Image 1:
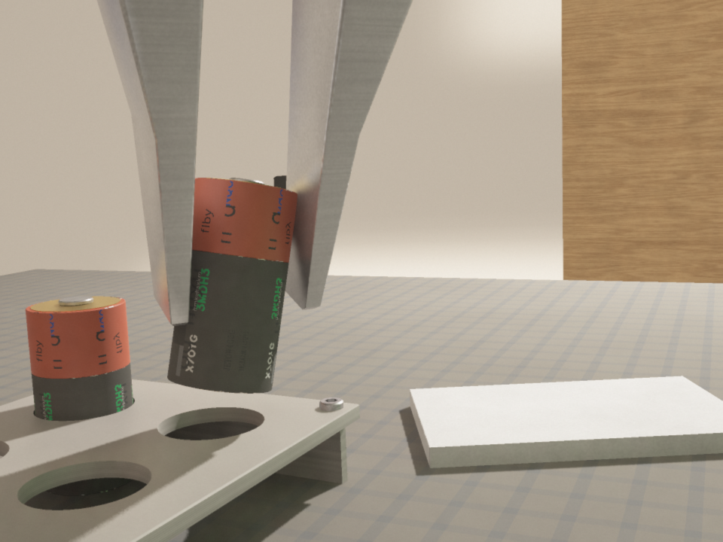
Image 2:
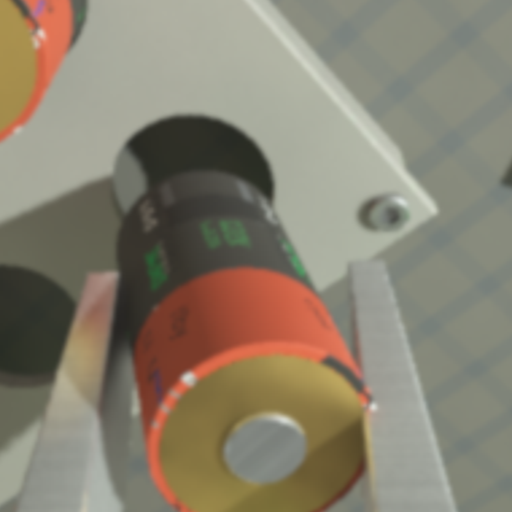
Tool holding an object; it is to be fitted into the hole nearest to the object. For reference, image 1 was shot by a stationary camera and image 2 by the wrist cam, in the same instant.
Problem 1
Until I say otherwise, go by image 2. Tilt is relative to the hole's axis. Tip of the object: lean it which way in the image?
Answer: Right

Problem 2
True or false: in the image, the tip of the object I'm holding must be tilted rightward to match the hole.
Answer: True

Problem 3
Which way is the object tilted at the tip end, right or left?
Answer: Left

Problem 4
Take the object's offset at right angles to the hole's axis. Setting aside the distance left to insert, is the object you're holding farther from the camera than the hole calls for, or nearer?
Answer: Farther

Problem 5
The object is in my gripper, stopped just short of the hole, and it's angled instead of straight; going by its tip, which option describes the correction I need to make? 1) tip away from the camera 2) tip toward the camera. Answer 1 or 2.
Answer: 2

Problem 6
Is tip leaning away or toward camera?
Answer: away

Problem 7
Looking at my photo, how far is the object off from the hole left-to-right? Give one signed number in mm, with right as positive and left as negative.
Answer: +2.4 mm

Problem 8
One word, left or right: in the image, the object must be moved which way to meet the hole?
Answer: left
